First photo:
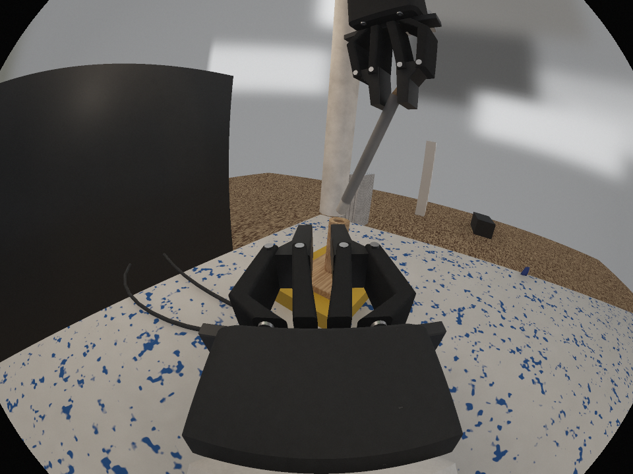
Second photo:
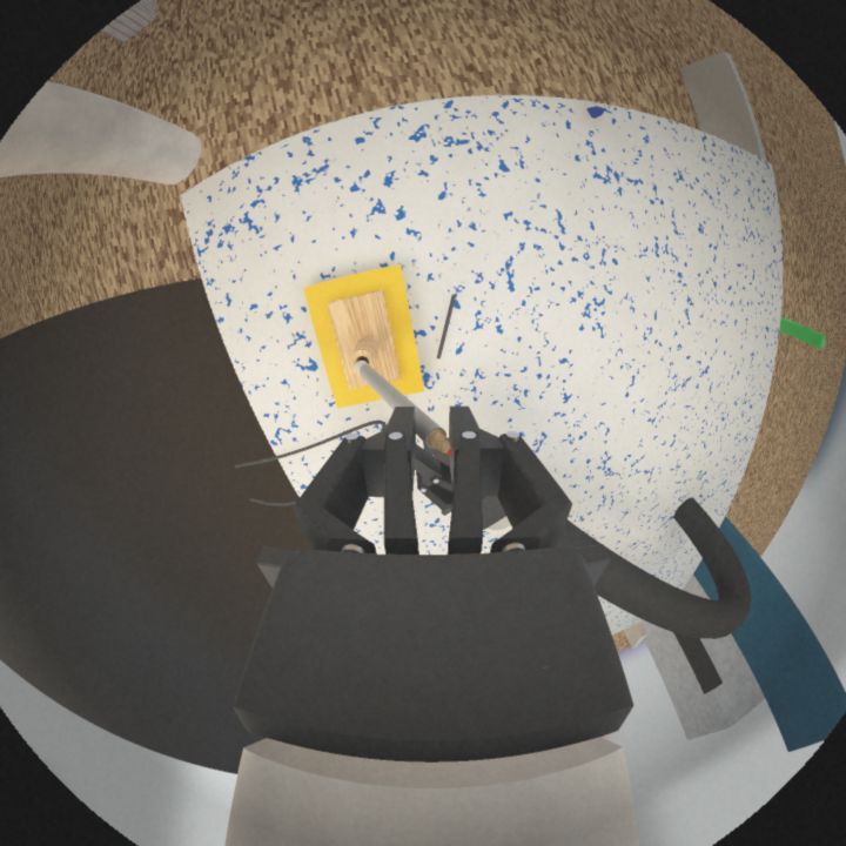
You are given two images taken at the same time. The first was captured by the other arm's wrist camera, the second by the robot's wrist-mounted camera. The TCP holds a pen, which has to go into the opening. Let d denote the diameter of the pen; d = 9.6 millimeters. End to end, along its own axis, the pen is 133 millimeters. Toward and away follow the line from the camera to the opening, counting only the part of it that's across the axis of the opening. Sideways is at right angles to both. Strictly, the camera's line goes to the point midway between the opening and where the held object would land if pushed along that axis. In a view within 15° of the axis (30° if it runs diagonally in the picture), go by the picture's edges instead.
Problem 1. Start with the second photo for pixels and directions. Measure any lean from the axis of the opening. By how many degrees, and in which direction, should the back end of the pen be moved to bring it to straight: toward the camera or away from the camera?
10.2°, away from the camera
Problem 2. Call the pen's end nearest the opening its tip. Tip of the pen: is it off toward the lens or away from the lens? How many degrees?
Away from the lens, 10.2°
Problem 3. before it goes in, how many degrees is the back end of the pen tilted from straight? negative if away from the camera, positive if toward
+10.2°
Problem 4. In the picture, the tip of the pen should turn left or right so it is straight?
right
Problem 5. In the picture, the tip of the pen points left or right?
left
